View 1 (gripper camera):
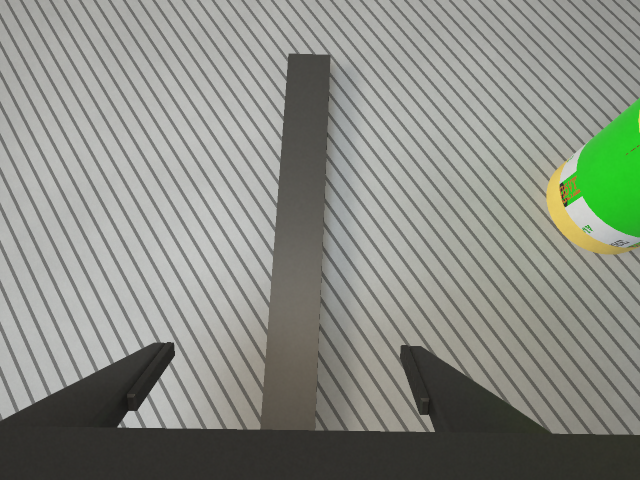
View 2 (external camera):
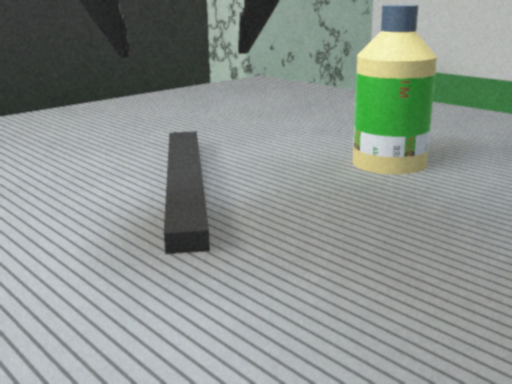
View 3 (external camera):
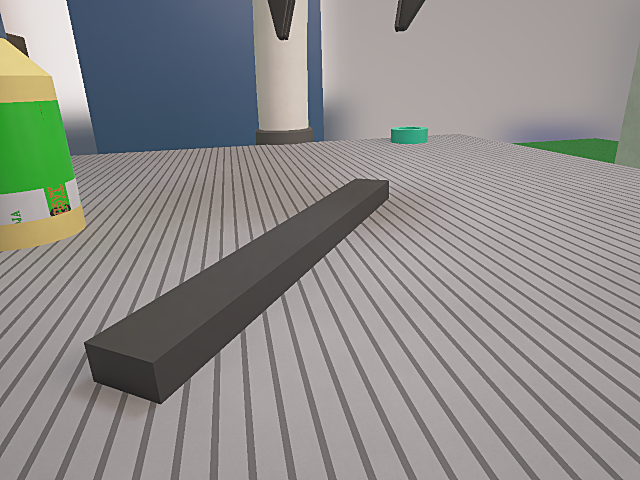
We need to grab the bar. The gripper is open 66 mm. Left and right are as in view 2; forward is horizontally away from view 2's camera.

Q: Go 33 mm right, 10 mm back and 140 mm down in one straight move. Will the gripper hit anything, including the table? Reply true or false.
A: true
